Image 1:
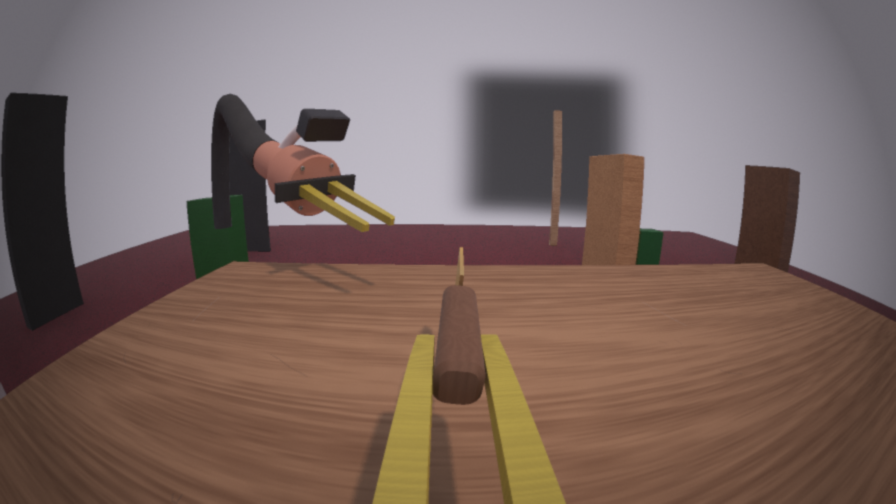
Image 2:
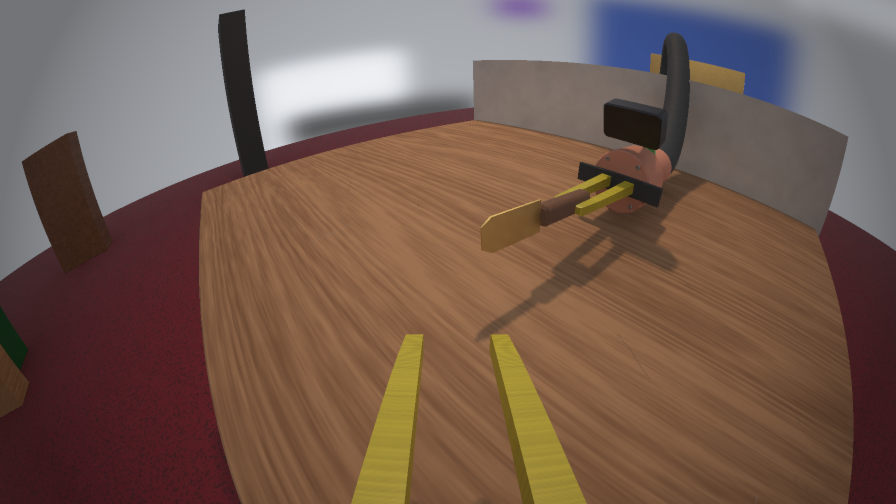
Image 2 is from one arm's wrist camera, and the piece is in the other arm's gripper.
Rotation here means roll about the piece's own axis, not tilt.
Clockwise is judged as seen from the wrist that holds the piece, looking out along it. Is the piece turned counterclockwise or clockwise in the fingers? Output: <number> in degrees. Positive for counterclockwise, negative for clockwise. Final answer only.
-6

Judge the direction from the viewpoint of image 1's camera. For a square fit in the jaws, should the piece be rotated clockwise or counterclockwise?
counterclockwise

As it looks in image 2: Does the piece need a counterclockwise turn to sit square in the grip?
no

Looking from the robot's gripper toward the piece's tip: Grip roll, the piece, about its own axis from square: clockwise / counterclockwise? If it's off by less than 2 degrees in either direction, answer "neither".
clockwise
